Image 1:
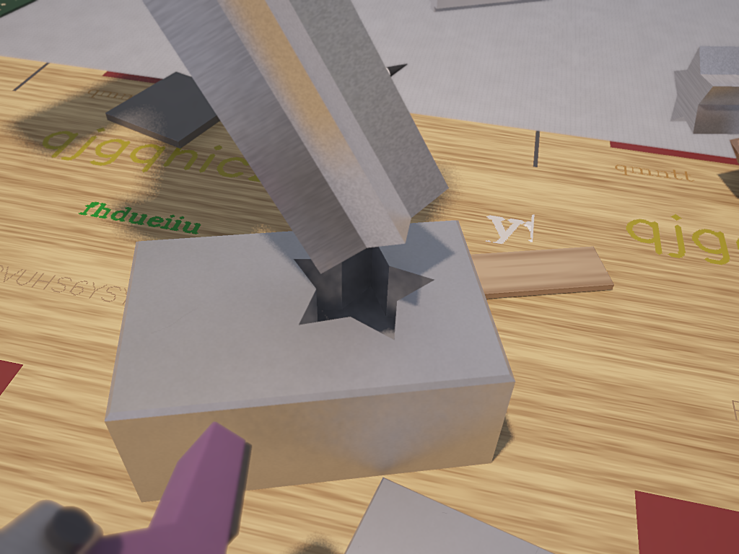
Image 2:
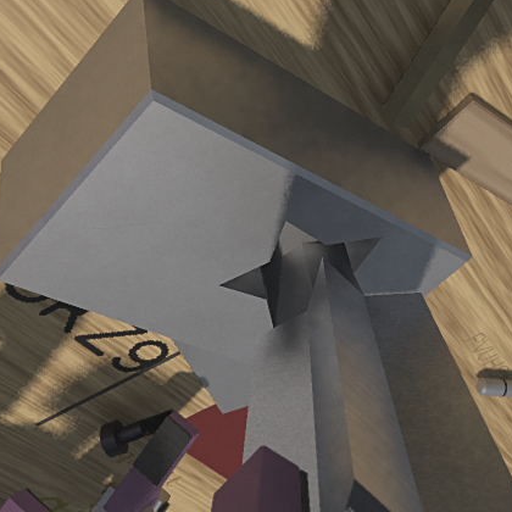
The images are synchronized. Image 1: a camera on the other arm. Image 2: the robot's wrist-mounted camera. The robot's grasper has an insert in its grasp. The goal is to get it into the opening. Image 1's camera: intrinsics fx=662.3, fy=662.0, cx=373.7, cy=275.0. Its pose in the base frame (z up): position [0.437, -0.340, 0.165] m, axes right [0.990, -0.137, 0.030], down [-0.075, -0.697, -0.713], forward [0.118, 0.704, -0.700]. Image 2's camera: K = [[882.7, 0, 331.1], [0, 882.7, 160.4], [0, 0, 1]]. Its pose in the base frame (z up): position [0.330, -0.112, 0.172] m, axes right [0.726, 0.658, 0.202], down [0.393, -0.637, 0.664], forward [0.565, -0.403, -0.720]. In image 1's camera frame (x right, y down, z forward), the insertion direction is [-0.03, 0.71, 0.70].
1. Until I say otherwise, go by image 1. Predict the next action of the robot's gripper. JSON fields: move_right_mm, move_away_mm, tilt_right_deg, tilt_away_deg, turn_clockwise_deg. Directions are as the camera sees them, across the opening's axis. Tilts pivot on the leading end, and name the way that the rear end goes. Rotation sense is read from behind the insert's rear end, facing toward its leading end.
{"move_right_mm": -4.4, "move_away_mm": -3.4, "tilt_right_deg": 31, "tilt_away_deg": -17, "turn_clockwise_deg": -1}

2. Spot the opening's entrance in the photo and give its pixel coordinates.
(358, 285)

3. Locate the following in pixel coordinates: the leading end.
(377, 225)

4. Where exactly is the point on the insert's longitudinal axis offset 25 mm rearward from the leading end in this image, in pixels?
(327, 139)

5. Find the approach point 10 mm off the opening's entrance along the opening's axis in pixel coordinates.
(359, 258)

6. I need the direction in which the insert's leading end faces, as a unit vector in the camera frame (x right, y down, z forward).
[0.48, 0.78, 0.40]

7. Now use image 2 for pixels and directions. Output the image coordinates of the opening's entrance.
(306, 277)

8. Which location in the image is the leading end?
(345, 340)

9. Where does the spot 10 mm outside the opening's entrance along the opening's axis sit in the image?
(314, 311)

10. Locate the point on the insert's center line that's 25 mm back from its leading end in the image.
(353, 385)

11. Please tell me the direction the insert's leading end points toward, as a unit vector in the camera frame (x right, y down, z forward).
[-0.05, -0.15, 0.99]

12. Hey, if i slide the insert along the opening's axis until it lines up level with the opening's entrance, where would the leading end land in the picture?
(329, 277)

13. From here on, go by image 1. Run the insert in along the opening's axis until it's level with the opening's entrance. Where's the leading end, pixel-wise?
(375, 277)

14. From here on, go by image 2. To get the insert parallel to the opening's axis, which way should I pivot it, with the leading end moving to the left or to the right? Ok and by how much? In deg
Left, 2 degrees

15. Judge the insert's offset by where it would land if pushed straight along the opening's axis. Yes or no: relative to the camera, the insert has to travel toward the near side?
Yes

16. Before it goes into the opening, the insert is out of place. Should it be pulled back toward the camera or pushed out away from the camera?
Pulled back

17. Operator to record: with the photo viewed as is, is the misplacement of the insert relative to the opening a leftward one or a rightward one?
Rightward

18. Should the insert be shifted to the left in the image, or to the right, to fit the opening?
It should be shifted to the left.
